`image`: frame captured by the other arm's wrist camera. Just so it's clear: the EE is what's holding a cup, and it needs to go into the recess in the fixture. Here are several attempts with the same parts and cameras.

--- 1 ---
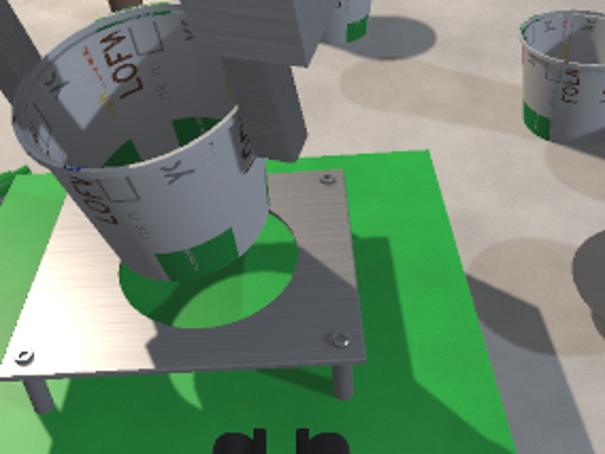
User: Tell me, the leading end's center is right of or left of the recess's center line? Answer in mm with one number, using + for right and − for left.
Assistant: -2.8
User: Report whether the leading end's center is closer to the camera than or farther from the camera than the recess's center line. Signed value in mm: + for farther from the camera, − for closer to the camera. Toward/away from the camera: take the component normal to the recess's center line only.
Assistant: +1.8
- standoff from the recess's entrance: 15.6 mm

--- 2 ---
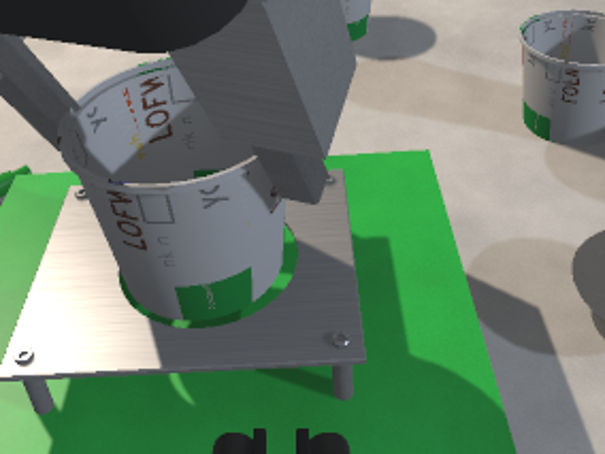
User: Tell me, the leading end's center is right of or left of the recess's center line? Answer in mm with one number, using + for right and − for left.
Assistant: -1.2
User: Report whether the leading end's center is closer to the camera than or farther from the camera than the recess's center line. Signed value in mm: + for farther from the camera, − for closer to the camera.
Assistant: -1.7
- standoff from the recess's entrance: 1.3 mm

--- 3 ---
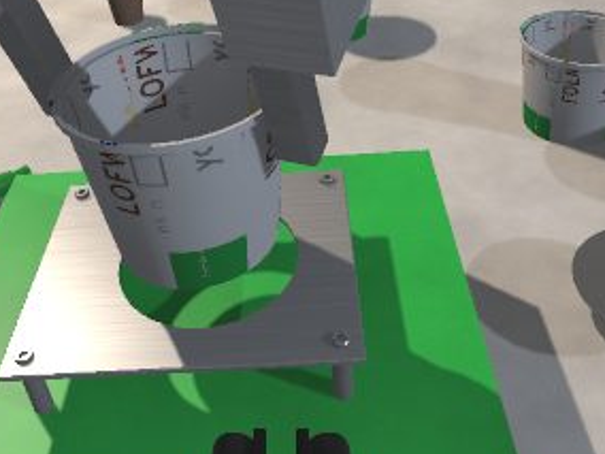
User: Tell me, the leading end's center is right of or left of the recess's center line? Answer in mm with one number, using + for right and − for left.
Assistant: -1.1
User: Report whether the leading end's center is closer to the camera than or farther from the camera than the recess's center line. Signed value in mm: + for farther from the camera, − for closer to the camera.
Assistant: +1.0
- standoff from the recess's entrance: 9.6 mm

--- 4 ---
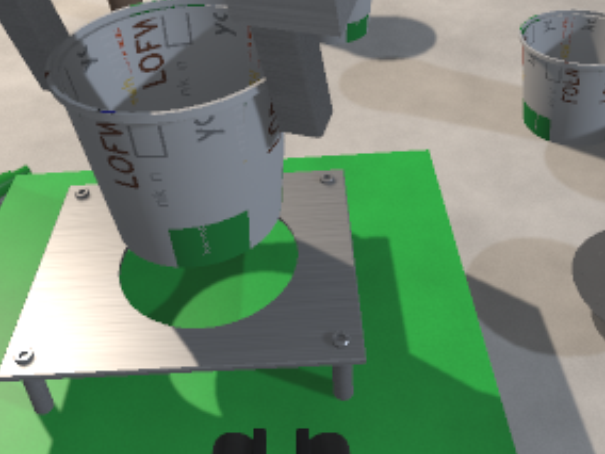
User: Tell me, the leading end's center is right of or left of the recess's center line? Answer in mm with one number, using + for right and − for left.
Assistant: 0.0
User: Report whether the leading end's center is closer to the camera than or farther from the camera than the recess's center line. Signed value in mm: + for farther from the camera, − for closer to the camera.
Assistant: 0.0
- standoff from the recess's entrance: 17.7 mm
